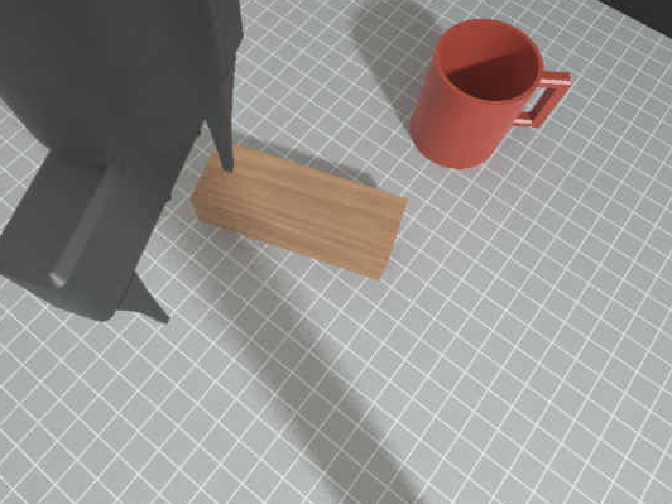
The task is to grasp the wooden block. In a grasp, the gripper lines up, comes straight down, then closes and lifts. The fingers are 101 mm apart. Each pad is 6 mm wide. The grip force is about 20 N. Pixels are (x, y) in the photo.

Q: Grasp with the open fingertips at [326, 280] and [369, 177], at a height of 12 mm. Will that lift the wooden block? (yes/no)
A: yes
